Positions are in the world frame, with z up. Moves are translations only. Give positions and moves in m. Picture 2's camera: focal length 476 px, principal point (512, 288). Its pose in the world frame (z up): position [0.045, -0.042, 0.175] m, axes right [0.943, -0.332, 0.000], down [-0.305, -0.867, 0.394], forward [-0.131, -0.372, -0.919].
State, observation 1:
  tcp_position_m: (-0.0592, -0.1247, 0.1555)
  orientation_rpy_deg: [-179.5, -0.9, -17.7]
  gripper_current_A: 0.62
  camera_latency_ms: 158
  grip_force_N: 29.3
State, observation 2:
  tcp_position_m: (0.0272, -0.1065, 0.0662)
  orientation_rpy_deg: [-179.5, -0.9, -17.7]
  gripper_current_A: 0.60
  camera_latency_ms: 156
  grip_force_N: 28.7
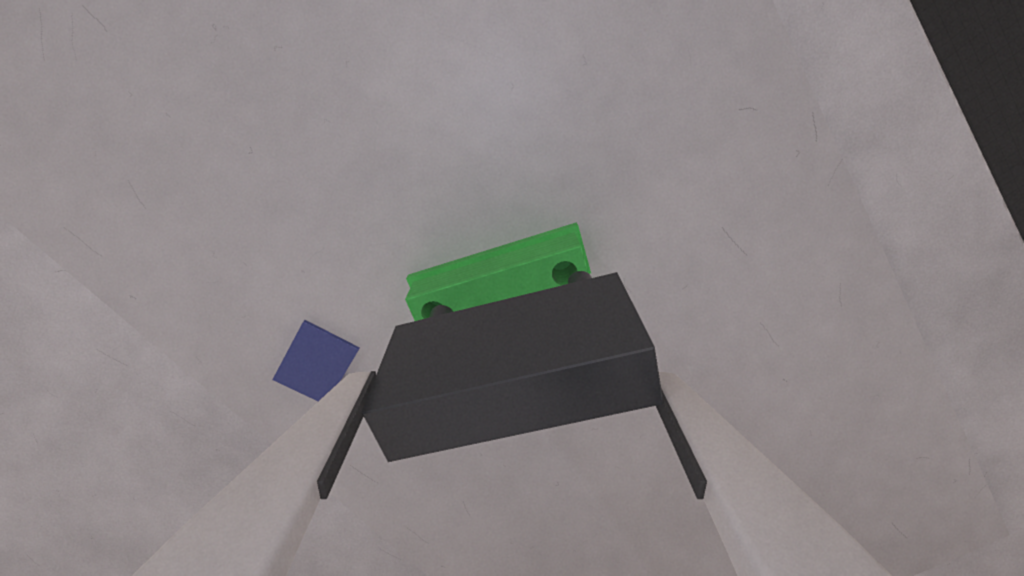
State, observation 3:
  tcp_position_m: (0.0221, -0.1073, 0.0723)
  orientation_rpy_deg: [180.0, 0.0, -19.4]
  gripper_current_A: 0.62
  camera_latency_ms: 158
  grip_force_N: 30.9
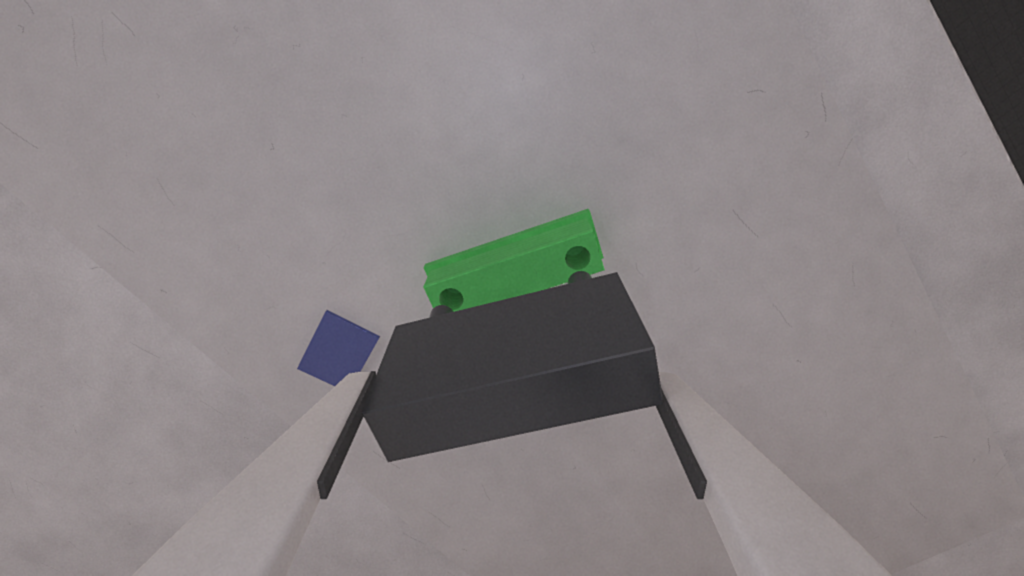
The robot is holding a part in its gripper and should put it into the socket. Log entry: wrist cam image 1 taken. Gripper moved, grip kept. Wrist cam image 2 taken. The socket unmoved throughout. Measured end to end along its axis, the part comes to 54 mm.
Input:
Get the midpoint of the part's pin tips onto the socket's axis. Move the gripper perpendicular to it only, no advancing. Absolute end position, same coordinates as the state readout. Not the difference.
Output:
(0.0239, -0.1054, 0.0723)
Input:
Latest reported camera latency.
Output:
158 ms
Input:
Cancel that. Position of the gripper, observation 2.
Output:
(0.0272, -0.1065, 0.0662)
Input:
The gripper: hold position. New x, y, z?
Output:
(0.0221, -0.1073, 0.0723)
